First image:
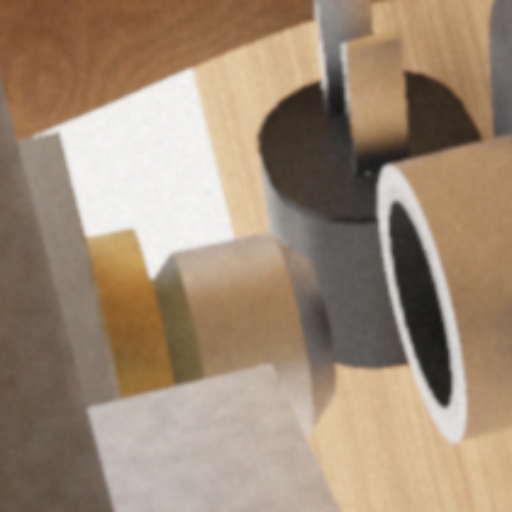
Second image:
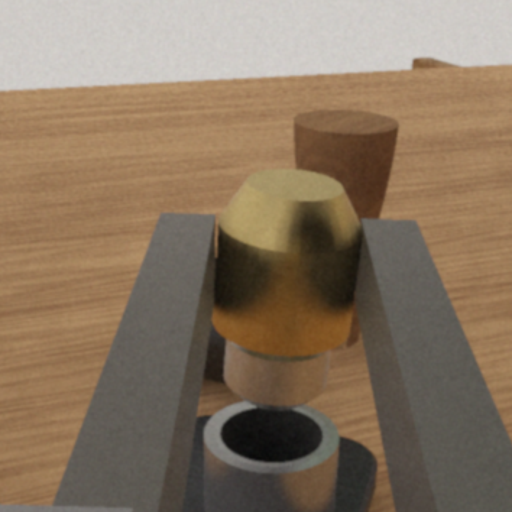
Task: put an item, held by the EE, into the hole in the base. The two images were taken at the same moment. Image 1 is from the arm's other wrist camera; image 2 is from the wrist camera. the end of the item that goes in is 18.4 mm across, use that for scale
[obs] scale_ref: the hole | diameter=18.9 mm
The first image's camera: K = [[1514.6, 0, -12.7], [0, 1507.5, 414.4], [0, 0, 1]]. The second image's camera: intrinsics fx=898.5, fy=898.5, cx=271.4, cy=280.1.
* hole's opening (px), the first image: (419, 304)
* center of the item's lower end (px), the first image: (317, 328)
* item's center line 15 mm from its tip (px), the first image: (148, 362)
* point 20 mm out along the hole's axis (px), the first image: (194, 360)
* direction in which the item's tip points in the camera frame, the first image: [0.98, -0.20, -0.05]
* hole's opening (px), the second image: (271, 433)
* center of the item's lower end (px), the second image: (273, 390)
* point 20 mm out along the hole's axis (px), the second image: (274, 335)
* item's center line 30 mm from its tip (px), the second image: (289, 235)
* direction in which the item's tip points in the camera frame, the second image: [-0.09, 0.90, 0.42]
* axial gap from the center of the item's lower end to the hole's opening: 9.0 mm
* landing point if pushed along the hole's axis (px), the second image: (272, 433)
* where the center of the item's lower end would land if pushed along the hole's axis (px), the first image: (419, 303)
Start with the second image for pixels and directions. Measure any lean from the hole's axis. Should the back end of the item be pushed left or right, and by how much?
Left, 3.3°
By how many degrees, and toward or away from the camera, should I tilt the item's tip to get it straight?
1.7 degrees, toward the camera.
